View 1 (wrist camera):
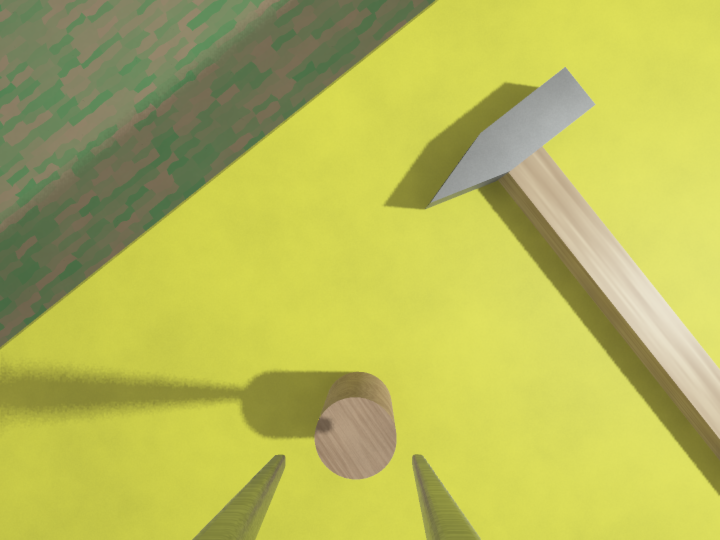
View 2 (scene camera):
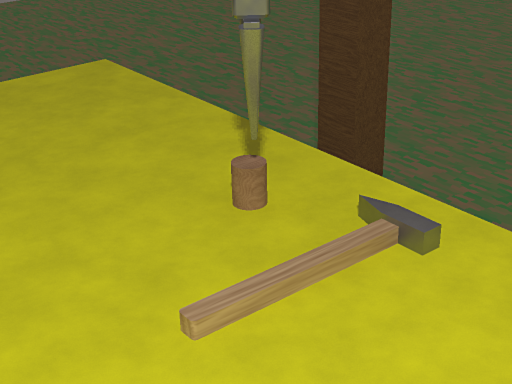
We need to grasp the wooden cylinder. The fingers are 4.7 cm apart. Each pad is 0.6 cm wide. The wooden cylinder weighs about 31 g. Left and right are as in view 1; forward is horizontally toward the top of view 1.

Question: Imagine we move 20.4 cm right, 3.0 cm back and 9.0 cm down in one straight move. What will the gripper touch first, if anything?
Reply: The hammer

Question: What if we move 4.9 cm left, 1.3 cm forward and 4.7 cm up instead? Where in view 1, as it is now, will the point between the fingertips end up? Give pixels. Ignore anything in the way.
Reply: [148, 492]

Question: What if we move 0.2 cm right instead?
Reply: [354, 461]
